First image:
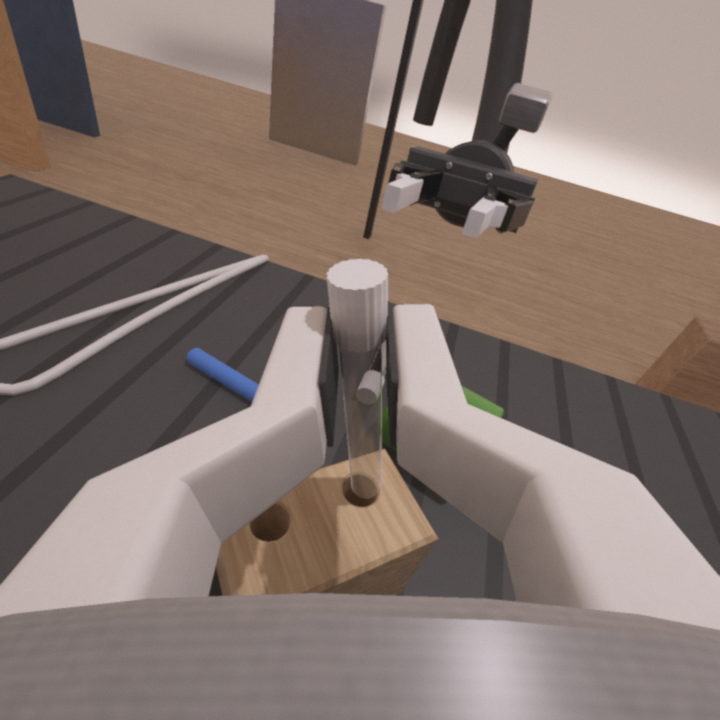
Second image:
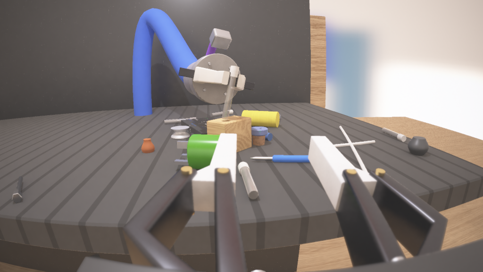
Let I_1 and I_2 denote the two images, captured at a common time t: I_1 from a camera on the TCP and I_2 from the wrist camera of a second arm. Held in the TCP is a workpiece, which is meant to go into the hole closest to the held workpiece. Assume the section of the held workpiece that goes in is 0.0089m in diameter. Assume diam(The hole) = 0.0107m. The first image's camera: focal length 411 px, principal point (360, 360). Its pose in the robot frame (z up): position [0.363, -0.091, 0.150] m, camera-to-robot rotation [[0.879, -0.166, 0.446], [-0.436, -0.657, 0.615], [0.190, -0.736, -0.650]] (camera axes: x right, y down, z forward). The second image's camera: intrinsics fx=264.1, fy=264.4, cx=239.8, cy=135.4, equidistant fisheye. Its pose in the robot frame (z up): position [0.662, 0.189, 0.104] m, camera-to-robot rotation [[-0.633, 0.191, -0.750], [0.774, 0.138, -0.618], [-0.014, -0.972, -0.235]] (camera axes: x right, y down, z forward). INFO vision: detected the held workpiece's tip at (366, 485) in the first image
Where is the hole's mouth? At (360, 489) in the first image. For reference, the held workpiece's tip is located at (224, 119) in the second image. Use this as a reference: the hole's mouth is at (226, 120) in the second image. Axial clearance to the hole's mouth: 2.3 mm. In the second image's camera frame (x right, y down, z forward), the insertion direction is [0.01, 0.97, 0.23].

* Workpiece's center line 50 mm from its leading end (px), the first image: (360, 356)
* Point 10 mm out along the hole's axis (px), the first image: (367, 470)
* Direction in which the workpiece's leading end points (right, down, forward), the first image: [0.03, 0.75, 0.66]
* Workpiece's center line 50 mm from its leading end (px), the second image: (232, 81)
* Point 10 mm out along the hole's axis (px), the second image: (225, 113)
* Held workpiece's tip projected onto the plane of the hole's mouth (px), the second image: (225, 120)
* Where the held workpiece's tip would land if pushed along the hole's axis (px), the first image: (364, 490)

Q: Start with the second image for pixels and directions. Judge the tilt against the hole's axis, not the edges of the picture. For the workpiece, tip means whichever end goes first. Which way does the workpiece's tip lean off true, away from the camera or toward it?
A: Toward

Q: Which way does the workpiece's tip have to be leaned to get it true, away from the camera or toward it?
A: Away

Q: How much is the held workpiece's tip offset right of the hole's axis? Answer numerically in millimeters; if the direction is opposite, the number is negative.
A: -1.3

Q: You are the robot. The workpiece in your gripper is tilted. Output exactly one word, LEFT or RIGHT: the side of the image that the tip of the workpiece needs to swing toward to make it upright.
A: RIGHT

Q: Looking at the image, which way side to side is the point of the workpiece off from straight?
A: Left

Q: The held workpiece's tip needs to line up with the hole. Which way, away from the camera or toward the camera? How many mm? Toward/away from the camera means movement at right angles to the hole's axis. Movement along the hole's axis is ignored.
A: Away, 0.4 mm

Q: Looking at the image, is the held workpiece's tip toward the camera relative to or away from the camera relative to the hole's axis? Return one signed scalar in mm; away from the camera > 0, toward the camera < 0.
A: -0.4
